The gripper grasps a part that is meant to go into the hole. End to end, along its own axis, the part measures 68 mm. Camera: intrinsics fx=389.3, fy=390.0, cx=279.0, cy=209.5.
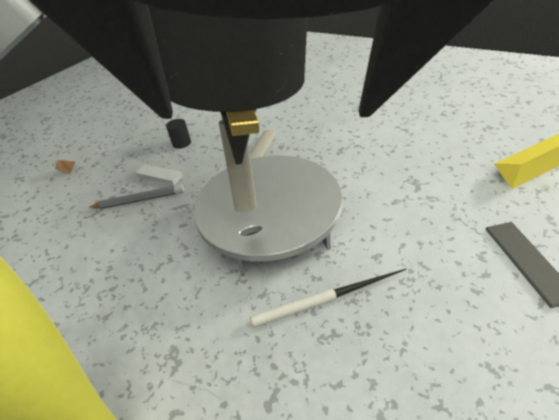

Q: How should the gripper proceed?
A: Swing the part's upper end 3° left, pivoting on its bottom. Turn it 5° counterclockwise, as seen from its upper end. Shift the part 4.4 mm towards the camera. Then slide it straight in.

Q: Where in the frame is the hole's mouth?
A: (250, 230)

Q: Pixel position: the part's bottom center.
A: (246, 209)

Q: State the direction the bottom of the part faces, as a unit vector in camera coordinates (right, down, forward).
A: [0.07, 0.75, 0.66]

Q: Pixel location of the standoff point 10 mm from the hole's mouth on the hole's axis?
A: (248, 220)

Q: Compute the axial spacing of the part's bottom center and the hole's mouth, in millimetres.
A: 16.3 mm

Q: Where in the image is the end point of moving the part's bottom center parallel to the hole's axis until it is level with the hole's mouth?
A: (249, 226)

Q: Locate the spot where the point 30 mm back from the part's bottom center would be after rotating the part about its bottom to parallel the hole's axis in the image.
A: (238, 174)
